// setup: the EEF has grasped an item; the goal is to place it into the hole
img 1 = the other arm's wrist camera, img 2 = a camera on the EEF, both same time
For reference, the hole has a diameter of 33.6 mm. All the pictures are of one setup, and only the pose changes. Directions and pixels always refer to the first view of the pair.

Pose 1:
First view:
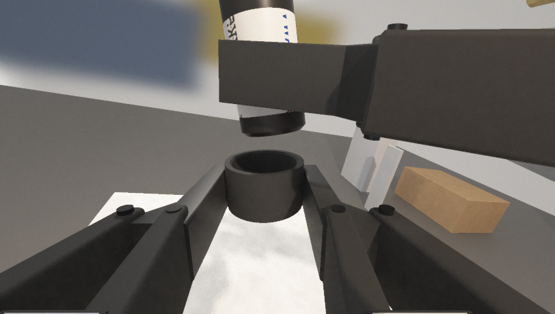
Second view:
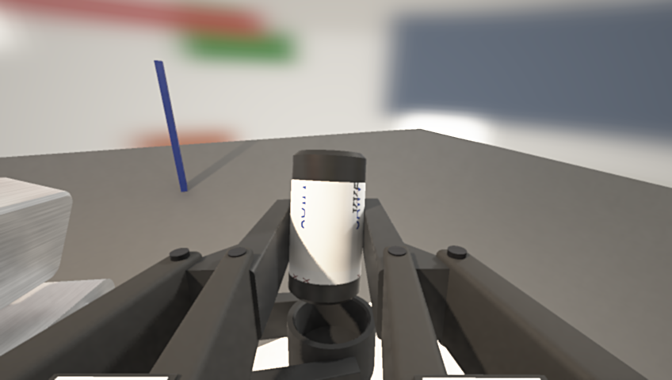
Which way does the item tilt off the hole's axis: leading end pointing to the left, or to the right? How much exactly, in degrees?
right, 7°

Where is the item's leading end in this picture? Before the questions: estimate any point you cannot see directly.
x=274, y=131

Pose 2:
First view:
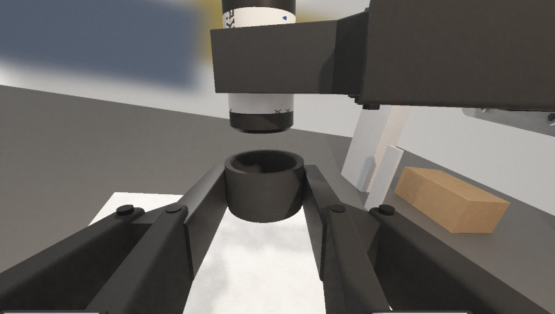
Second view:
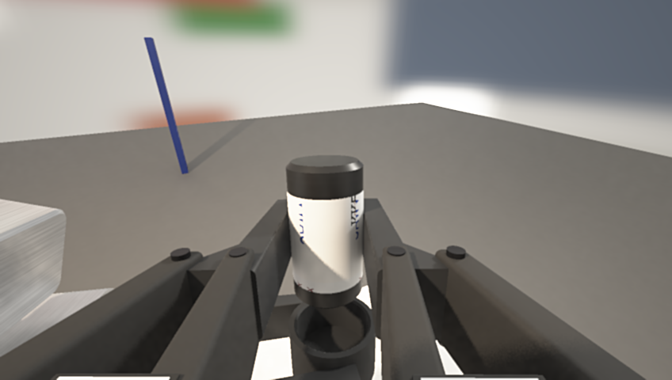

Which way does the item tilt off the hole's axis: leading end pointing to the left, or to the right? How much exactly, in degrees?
0°

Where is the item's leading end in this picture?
x=262, y=128
